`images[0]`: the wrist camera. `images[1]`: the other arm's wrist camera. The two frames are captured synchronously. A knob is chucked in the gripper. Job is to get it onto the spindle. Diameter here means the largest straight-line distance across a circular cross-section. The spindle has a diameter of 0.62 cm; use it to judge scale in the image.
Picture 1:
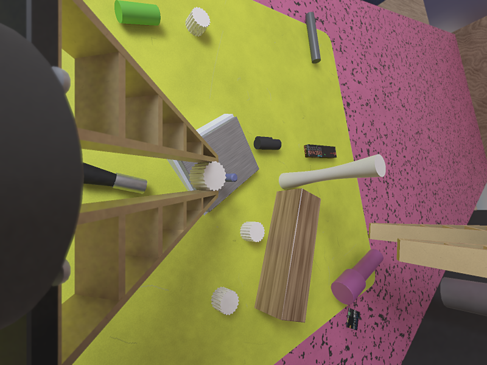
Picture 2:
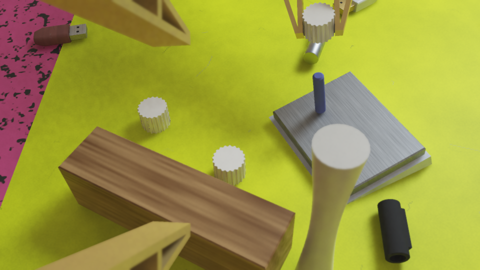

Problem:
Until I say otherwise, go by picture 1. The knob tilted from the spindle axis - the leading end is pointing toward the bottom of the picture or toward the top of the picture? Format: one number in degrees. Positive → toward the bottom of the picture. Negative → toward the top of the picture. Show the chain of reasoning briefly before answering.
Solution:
Leading end at (200, 176)
10 mm back along its center line: (210, 176)
If it were straight, that would be at (209, 176)
The difference has a component of 0.3 px toward the top of the picture
At about 1.64 px/mm, that's 0.3 / 1.64 = 0.2 mm
Its rear end leans asin(0.2 / 10) = 1° that way, so its leading end points toward the bottom of the picture
So: 1
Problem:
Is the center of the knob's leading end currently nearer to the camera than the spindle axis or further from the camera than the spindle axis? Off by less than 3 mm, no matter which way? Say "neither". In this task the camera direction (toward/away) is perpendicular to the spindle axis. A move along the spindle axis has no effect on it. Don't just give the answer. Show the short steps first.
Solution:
Picture 1: leading end at (200, 176), spindle at (235, 177)
Picture 2: leading end at (319, 32), spindle at (318, 75)
Let g be the gap along the axis, d the offset away from picture 1's camera, and s the offset downward in picture 1
s ≈ -0.7 mm
In picture 1 it looks -21.9 mm out along the axis: 0.65 g + 0.76 d = -21.9
In picture 2 it looks 24.5 mm out along the axis: 0.67 g - 0.74 d + 0.04 s = 24.5
Solving: g = 2.5 mm, d = -30.9 mm
So: nearer
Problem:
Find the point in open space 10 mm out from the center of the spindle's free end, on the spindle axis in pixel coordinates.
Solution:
(244, 177)
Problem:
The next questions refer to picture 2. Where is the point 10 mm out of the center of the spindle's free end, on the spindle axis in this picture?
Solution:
(317, 62)
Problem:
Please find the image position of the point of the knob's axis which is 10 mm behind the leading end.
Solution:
(318, 19)
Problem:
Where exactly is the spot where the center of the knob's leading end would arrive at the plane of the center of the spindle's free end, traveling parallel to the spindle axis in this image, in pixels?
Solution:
(319, 35)
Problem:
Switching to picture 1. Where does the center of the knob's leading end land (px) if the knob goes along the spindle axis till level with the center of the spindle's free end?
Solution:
(198, 176)
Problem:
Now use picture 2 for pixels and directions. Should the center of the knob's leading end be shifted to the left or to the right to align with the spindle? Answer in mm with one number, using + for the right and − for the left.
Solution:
-2.1
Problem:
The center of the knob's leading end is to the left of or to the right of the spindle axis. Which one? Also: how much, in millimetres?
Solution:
right, 2.1 mm
